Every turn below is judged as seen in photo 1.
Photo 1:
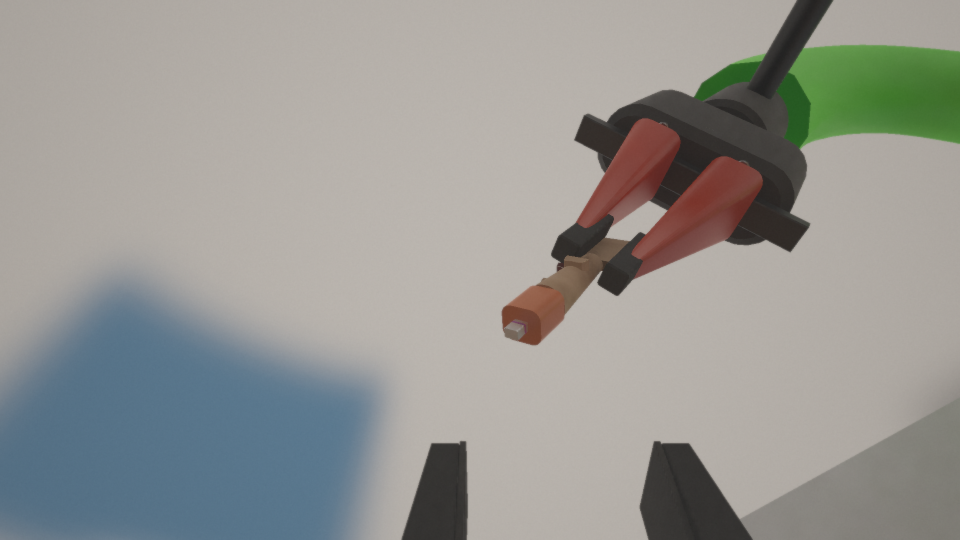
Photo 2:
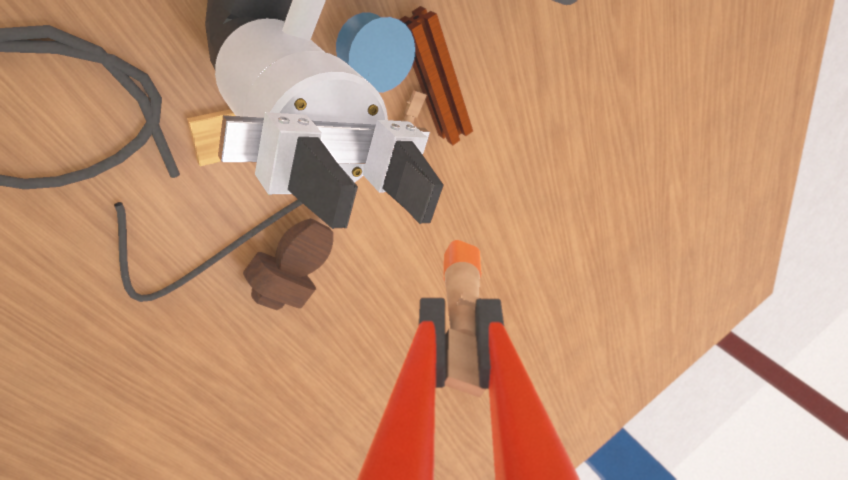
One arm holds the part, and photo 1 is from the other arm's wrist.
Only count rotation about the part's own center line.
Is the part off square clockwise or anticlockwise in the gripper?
anticlockwise
